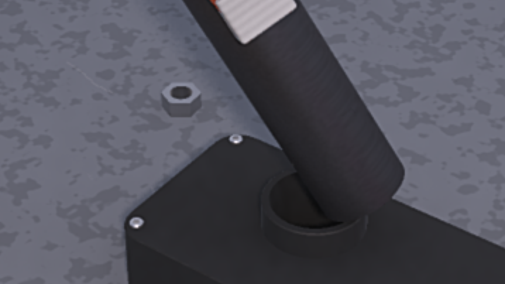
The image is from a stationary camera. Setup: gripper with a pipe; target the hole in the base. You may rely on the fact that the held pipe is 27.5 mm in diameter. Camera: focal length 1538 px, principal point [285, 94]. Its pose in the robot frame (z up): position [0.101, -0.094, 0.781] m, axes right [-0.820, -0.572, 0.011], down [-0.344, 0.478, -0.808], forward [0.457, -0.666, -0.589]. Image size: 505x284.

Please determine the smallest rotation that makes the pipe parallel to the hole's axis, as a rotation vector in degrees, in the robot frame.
[13, -28, 0]
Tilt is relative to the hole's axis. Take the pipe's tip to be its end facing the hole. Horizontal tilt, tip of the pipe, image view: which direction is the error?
Right
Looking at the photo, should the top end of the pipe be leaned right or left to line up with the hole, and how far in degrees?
Right, 30°
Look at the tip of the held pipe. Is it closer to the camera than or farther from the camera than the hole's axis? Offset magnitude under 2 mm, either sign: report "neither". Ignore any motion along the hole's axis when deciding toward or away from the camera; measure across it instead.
closer
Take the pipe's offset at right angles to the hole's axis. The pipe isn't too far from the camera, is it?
No, it isn't.
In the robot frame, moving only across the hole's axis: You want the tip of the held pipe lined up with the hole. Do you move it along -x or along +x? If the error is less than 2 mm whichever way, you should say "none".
+x
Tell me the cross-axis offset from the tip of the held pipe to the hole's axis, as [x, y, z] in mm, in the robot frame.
[14.8, 4.1, 0.0]
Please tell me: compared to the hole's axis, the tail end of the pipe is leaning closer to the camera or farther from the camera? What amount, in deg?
4 degrees farther
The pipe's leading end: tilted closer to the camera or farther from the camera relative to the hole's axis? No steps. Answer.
closer
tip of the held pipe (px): [363, 189]
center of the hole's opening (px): [314, 198]
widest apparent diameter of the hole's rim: 91 px
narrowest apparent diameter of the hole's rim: 58 px
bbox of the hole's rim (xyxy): [269, 170, 359, 228]
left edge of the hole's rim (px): [269, 196]
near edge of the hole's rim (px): [312, 228]
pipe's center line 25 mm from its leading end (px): [323, 126]
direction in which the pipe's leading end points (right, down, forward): [0.49, 0.75, 0.44]
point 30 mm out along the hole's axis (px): [316, 119]
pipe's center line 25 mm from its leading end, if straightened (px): [367, 122]
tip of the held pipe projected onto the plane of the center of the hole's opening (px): [362, 210]
